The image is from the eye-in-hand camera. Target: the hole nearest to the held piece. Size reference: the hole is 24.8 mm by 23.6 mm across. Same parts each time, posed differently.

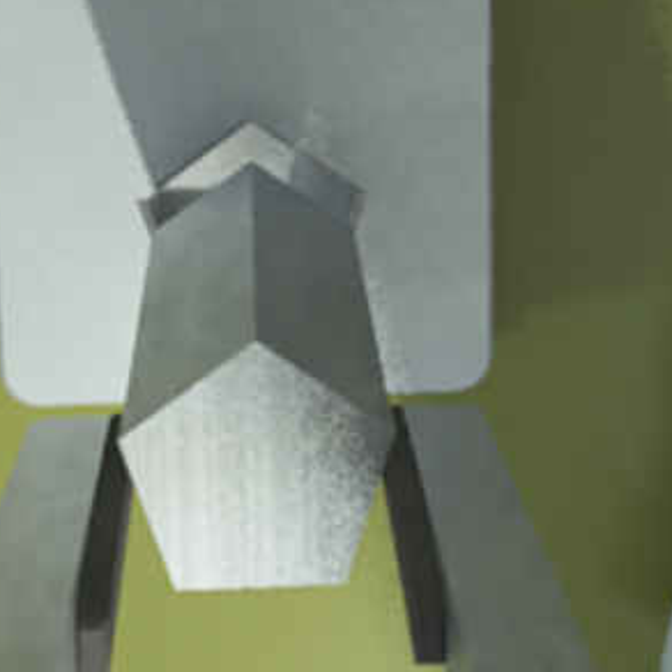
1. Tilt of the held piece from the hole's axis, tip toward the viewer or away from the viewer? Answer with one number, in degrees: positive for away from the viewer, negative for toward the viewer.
0
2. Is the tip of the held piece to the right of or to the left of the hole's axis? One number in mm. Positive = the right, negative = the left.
0.0
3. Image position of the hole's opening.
(252, 232)
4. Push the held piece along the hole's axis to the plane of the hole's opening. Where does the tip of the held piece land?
(252, 232)
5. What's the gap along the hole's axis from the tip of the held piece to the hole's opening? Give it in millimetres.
10.1 mm

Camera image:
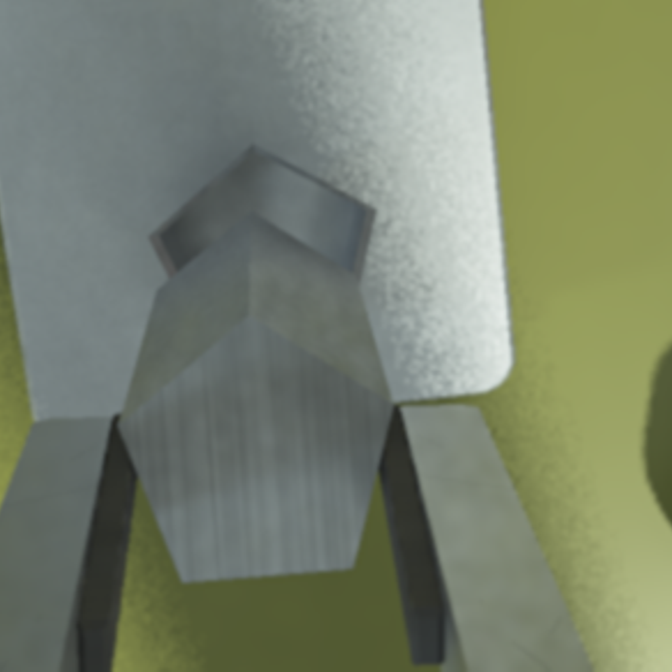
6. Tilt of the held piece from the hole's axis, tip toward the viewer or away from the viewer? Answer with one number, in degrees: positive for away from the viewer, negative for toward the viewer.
12
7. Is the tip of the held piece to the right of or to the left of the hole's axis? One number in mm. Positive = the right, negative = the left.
-1.2
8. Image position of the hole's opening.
(266, 257)
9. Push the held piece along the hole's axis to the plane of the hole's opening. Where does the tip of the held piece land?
(257, 273)
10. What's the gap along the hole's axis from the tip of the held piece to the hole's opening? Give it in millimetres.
11.6 mm

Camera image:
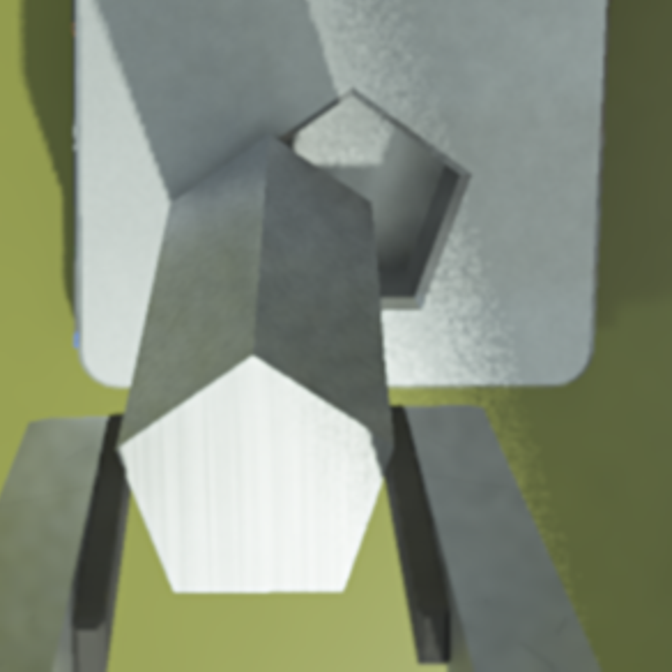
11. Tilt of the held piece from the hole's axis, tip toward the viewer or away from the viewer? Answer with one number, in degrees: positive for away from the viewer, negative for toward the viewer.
-4
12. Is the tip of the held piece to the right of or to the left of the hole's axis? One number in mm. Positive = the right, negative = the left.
-9.0
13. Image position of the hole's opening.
(349, 211)
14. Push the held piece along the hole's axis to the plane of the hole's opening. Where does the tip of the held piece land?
(270, 230)
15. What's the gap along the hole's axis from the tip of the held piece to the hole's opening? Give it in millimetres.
1.2 mm

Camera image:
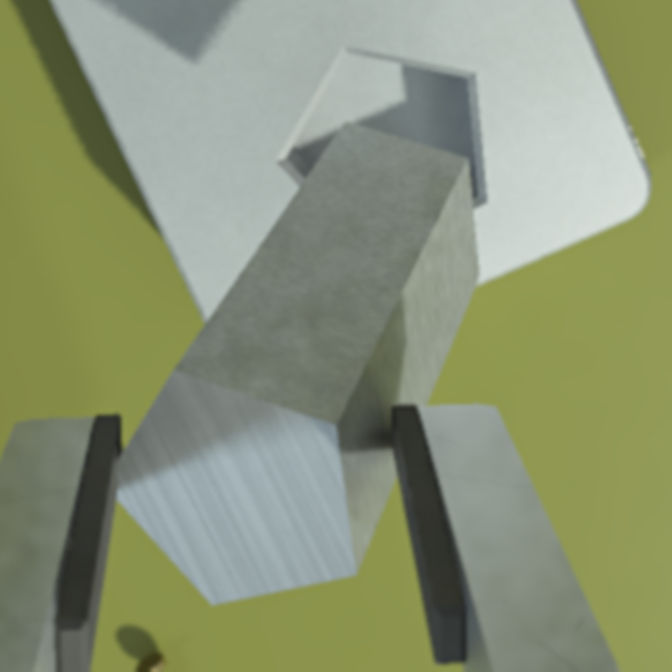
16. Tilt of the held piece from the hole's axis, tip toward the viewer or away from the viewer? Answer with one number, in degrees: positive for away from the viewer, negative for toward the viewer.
-5
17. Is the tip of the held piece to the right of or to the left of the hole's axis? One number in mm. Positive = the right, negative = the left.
-2.2
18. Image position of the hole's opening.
(389, 148)
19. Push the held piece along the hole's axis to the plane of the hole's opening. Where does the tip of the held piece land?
(373, 156)
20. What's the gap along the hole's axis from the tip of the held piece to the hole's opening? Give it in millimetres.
24.9 mm

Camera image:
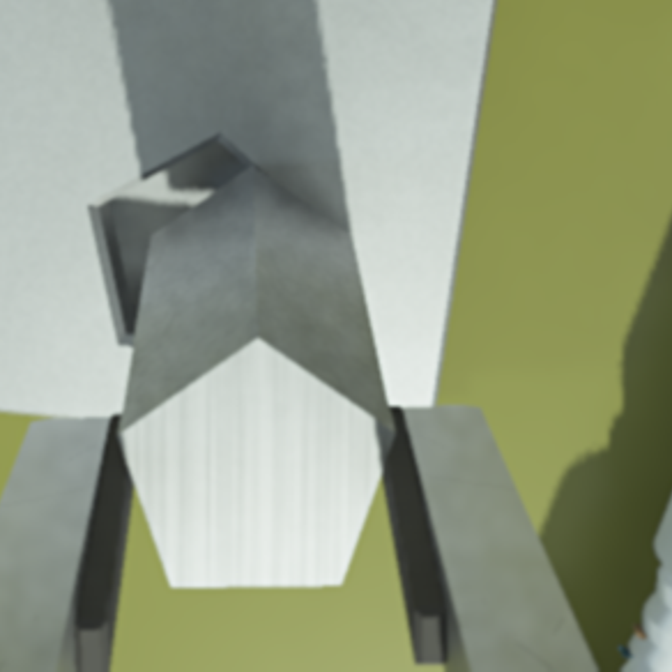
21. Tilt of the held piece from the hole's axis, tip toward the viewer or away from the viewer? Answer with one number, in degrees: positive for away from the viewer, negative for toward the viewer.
1
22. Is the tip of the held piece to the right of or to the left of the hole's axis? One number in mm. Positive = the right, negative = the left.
5.3
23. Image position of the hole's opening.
(204, 255)
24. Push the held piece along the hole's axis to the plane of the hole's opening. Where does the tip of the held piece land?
(251, 266)
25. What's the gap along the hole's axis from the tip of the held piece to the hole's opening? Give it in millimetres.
0.3 mm

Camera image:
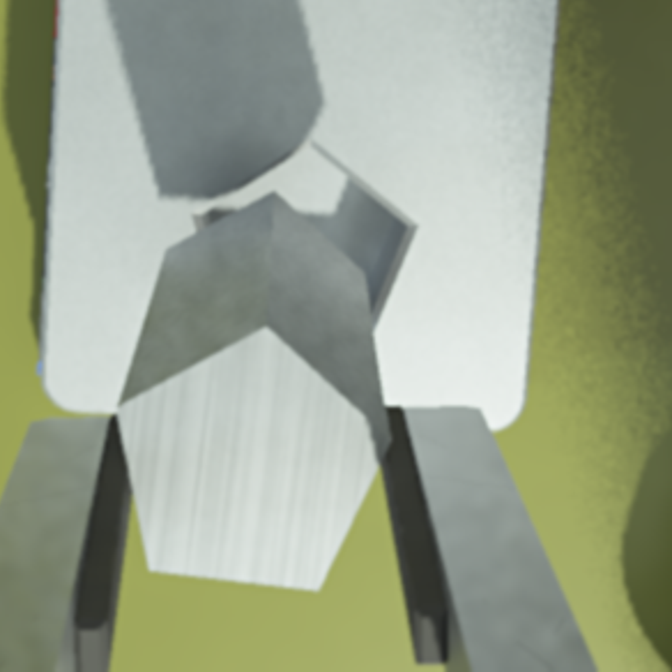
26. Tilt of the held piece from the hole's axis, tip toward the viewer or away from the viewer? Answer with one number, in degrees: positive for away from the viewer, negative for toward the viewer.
3
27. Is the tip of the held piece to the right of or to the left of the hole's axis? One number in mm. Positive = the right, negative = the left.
-5.2
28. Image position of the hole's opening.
(303, 255)
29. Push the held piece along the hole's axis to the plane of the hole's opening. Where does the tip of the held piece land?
(259, 260)
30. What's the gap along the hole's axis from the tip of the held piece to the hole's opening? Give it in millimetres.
12.2 mm

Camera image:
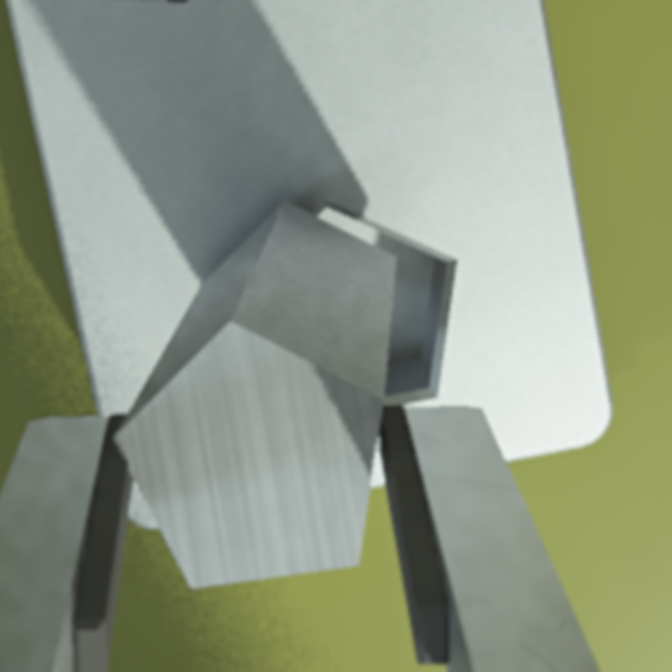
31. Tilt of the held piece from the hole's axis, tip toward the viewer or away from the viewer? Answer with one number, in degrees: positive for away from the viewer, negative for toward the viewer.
6
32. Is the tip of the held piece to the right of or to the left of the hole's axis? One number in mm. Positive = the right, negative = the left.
-4.8
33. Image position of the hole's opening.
(348, 318)
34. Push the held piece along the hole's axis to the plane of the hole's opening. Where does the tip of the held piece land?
(302, 291)
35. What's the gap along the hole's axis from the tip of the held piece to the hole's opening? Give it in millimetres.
3.9 mm

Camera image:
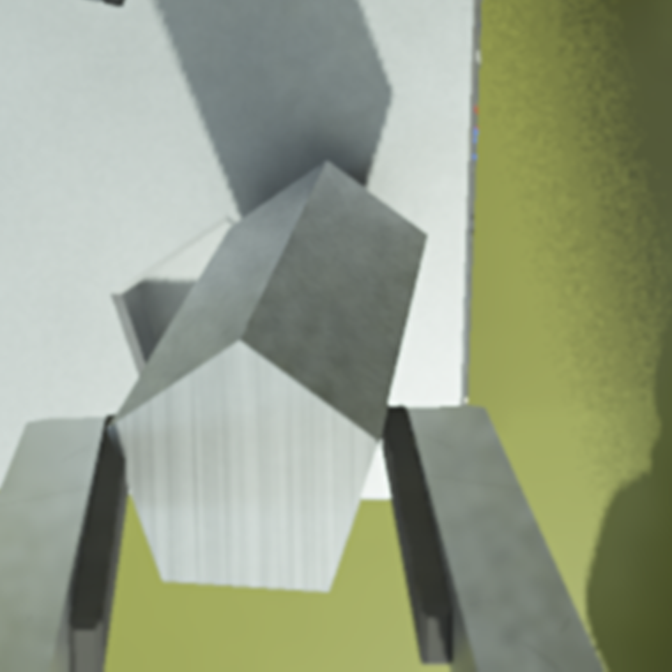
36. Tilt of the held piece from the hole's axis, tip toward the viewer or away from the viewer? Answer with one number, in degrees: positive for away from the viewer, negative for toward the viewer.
-1
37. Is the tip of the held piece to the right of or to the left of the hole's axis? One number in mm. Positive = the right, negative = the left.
10.9
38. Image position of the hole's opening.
(225, 331)
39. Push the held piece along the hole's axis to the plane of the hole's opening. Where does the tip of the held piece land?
(328, 237)
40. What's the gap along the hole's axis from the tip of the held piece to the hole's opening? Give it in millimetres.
8.5 mm
